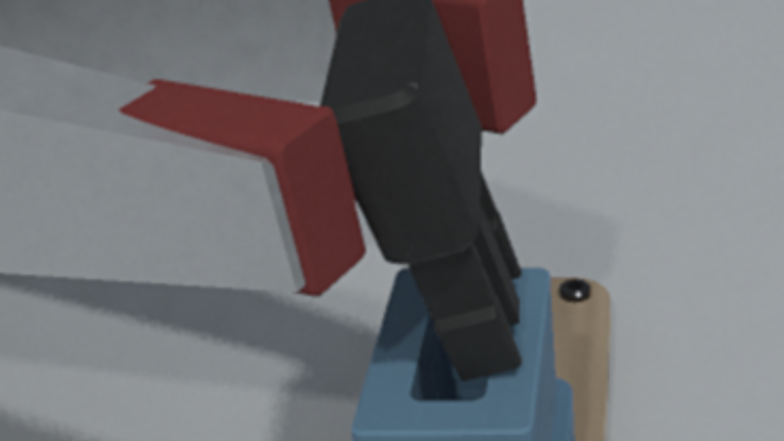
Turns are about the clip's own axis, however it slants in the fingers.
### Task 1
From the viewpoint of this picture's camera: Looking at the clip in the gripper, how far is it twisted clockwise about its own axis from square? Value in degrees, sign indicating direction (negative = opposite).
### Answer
-28
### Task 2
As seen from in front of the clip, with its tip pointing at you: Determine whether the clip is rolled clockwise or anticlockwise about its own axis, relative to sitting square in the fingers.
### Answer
Clockwise
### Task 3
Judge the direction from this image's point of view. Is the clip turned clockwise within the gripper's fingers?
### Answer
No
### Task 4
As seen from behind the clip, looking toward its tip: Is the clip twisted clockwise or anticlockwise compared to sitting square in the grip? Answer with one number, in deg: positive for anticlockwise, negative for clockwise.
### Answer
+28
